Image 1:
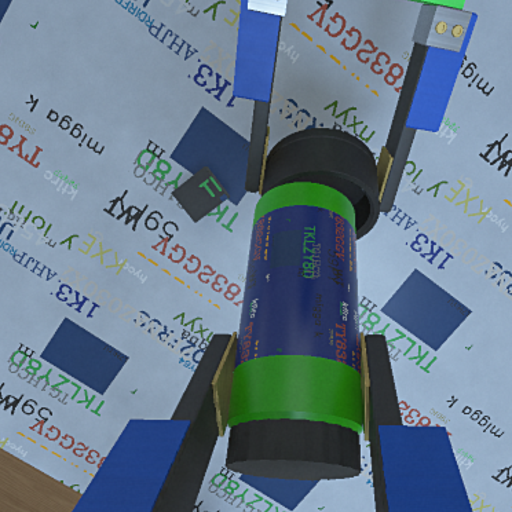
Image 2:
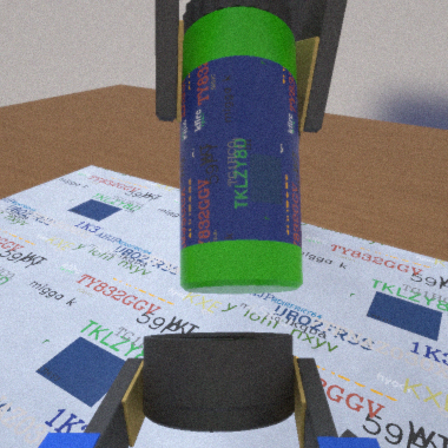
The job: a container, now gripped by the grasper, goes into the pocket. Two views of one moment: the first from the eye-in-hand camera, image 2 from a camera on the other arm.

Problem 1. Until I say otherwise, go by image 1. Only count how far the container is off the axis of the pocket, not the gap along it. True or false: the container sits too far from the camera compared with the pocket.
False
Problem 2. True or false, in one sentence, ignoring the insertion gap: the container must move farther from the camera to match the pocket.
True, it must move farther from the camera.
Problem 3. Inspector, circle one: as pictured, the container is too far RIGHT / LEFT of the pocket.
Left
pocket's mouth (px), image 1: (319, 214)
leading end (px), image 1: (304, 214)
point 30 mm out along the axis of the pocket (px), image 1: (318, 258)
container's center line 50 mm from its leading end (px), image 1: (300, 304)
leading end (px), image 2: (241, 290)
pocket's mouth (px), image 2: (218, 335)
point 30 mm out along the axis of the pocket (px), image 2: (217, 269)
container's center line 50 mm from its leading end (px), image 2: (239, 170)
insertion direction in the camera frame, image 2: [0.01, 1.00, -0.09]
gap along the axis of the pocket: 18.8 mm
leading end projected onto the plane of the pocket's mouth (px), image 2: (241, 337)
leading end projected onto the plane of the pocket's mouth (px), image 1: (305, 186)
